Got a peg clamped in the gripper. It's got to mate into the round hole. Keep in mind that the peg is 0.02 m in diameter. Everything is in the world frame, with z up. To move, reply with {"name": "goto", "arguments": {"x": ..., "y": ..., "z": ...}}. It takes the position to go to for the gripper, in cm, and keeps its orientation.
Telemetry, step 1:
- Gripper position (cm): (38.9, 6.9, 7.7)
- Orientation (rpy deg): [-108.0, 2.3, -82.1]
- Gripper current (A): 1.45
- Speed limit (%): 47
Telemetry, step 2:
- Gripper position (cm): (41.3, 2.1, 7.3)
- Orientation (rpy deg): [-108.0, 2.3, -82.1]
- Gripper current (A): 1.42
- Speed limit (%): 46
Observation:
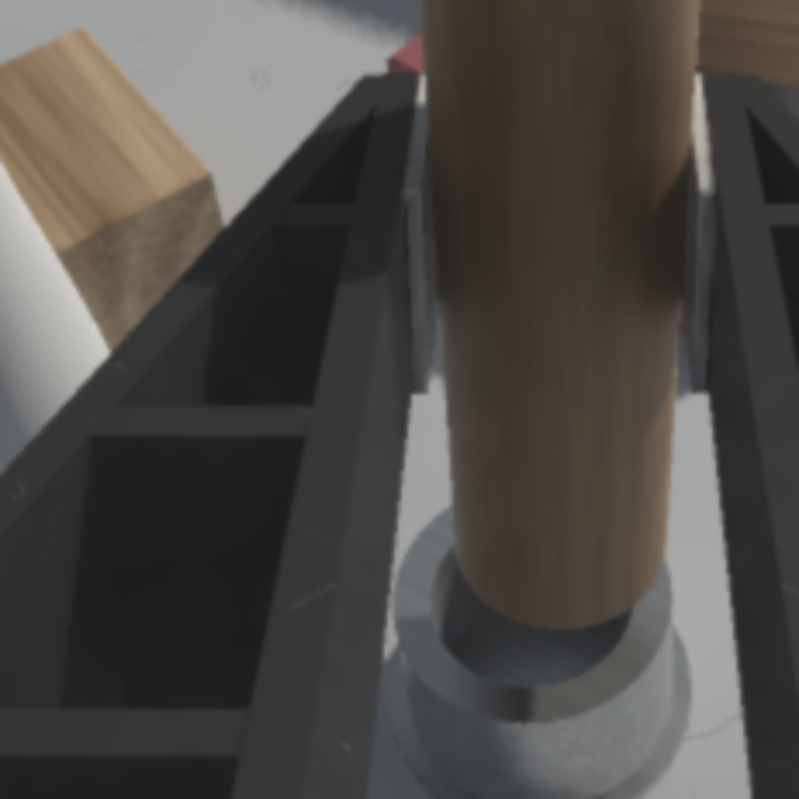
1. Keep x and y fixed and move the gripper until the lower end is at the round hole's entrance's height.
{"name": "goto", "arguments": {"x": 41.3, "y": 2.1, "z": 6.3}}

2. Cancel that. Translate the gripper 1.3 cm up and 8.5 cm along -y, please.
{"name": "goto", "arguments": {"x": 41.3, "y": -6.4, "z": 8.6}}
